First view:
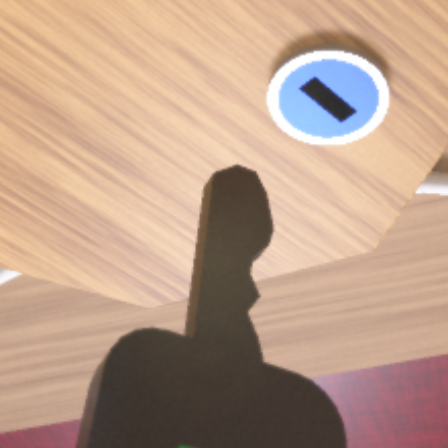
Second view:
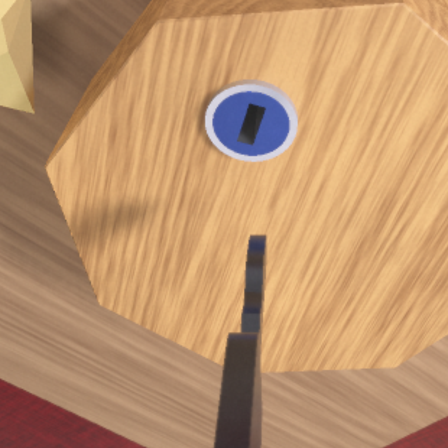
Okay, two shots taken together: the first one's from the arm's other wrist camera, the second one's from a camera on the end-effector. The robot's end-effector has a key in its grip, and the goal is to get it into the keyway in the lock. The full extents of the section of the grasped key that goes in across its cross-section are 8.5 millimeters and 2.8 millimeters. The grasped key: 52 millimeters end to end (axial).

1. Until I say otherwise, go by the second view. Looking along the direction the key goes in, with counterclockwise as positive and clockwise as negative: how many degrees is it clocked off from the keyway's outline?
17°

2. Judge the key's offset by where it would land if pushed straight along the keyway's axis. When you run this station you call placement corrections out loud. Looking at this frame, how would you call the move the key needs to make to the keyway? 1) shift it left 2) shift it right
1

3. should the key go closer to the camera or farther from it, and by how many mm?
closer to the camera, 11.1 mm

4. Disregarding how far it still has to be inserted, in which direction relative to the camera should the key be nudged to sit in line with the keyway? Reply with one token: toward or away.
toward
